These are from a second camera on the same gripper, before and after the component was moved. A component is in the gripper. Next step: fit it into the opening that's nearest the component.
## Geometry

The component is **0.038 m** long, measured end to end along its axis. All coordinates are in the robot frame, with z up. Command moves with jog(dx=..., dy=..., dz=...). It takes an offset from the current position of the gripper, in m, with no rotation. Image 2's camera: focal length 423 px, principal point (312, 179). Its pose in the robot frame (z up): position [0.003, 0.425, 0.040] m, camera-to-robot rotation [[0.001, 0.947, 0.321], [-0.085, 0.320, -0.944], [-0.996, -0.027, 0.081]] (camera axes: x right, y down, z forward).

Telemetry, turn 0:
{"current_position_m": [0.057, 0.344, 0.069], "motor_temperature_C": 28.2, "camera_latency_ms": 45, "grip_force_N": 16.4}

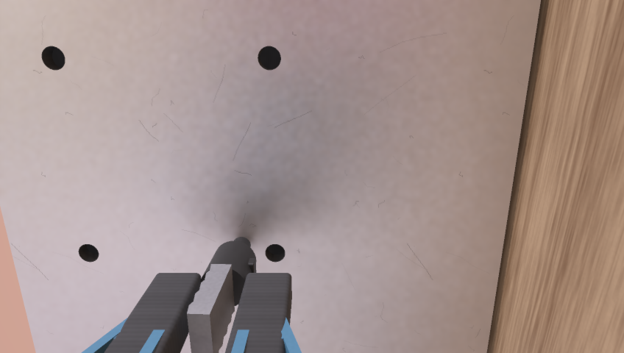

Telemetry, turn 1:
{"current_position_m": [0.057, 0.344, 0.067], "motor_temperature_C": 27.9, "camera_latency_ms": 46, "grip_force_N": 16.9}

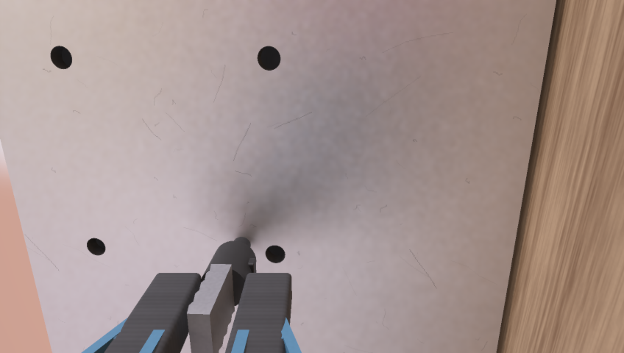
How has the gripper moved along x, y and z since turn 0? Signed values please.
[0.000, 0.000, -0.002]
